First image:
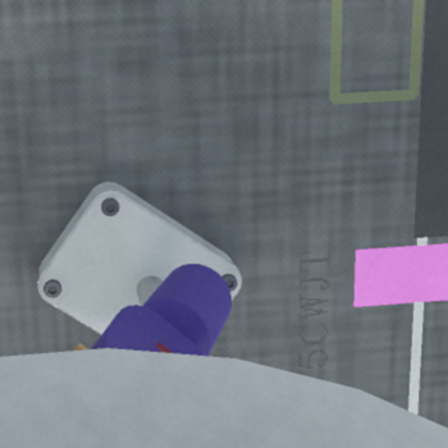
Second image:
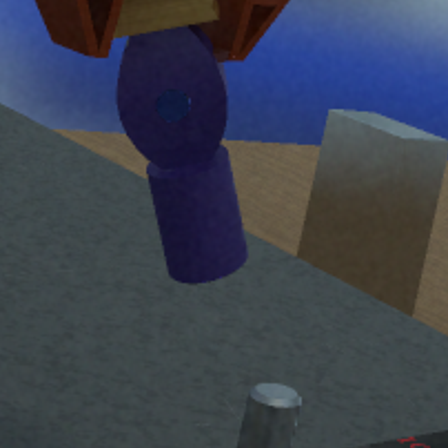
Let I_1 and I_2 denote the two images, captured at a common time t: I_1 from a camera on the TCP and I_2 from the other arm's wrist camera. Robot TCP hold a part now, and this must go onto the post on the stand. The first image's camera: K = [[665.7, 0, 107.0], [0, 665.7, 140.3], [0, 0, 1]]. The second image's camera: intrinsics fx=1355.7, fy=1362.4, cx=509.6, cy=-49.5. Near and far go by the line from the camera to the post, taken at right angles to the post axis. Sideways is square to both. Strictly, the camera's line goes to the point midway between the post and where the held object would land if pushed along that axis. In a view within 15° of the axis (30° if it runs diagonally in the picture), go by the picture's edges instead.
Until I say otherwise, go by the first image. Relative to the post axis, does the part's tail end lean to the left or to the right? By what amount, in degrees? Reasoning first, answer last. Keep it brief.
Leading end at (196, 297)
20 mm back along its center line: (172, 333)
If it were straight, that would be at (217, 342)
The difference has a component of 39.6 px to the left
At about 5.23 px/mm, that's 39.6 / 5.23 = 7.6 mm
Its tail end leans asin(7.6 / 20) = 22° that way, so its leading end points to the right
Answer: left, 22°
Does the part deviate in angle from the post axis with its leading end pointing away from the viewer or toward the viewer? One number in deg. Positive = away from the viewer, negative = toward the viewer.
12
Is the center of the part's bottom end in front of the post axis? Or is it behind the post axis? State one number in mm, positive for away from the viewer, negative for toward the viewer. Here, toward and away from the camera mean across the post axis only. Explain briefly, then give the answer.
The first image: leading end at (196, 297), post at (179, 379)
The second image: leading end at (208, 263), post at (276, 391)
Let g be the gap along the axis, d the offset away from the first image's camera, and s the offset to the right in the first image
s ≈ 10.6 mm
In the first image it looks -15.0 mm out along the axis: 0.54 g + 0.84 d - 0.05 s = -15.0
In the second image it looks 20.6 mm out along the axis: 0.94 g - 0.16 d + 0.29 s = 20.6
Solving: g = 14.2 mm, d = -26.3 mm
Answer: -26.3
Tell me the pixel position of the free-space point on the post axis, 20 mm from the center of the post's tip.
(195, 429)
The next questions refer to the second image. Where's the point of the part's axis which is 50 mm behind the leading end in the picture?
(158, 21)
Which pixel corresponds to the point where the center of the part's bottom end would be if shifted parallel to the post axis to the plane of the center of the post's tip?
(193, 335)
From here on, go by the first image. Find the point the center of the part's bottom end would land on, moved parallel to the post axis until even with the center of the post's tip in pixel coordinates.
(184, 271)
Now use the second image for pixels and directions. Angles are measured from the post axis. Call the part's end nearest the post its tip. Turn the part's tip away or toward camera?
toward
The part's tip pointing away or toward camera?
away
